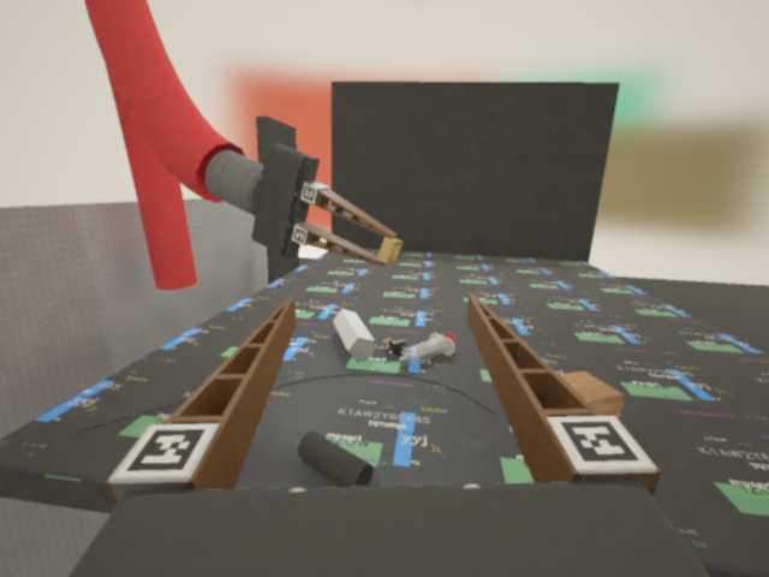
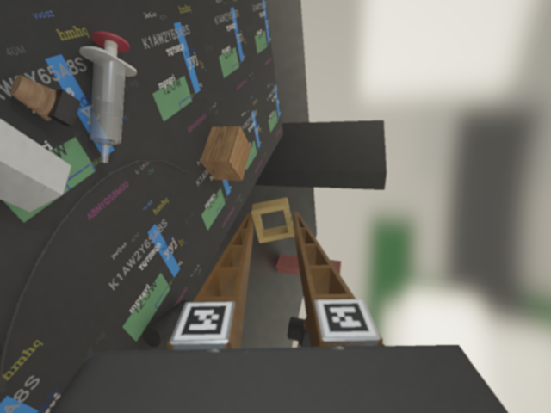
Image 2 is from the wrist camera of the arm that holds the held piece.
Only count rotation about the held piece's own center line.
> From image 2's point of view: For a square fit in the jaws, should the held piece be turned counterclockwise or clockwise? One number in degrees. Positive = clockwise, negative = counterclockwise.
+11
